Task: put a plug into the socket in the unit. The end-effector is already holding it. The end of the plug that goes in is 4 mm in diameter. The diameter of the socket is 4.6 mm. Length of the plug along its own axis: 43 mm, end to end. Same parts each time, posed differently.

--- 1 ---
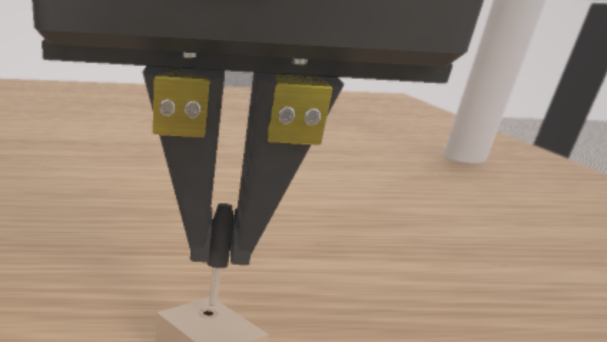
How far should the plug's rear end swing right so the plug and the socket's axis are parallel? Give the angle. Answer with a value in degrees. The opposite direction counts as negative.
-1
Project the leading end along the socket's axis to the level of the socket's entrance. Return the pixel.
(211, 314)
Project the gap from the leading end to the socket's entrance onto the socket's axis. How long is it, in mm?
4.8 mm

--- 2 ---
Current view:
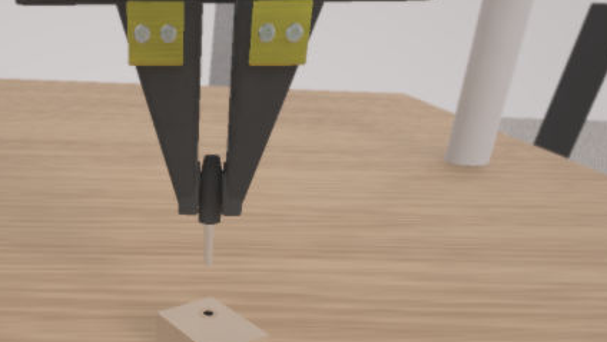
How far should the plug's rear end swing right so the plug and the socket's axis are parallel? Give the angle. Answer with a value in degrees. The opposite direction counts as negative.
+4
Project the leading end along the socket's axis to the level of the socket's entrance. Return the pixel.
(202, 313)
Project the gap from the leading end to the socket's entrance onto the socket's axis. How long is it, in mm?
23.2 mm

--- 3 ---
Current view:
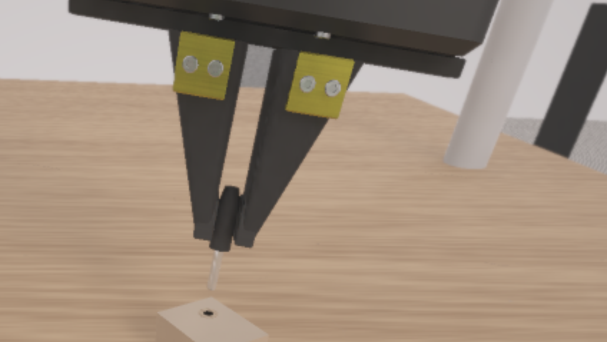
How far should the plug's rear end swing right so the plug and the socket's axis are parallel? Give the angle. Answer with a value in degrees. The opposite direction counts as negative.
-5
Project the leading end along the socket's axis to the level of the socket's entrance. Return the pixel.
(208, 313)
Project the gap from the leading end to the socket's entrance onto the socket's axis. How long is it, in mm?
11.8 mm

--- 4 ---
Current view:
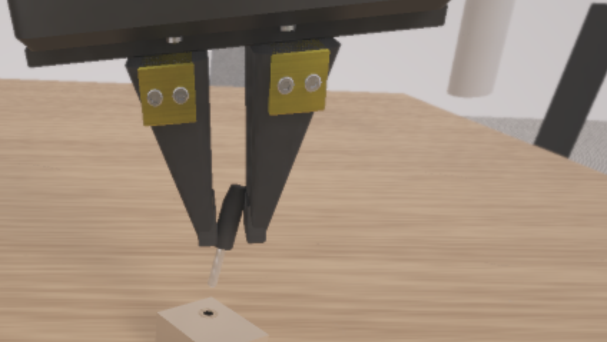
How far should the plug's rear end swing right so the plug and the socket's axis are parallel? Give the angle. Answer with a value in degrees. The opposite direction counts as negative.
-8
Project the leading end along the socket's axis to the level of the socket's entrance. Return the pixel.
(208, 311)
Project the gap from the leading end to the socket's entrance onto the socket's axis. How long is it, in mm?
12.4 mm
